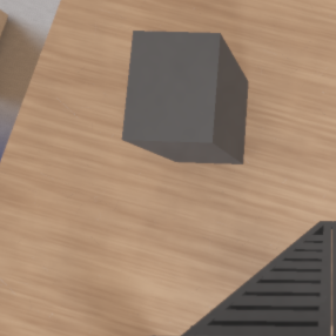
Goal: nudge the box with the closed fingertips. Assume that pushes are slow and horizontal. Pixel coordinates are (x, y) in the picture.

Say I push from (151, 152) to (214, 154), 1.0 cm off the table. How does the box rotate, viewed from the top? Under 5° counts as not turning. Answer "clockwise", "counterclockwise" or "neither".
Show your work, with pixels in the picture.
In the picture, it goes mostly right.
The center of mass is at (195, 106). Projected to the push's height, it's at (209, 118).
The push's line passes below the center of mass.
Pushing right, below the center of mass, turns it counterclockwise.
Answer: counterclockwise
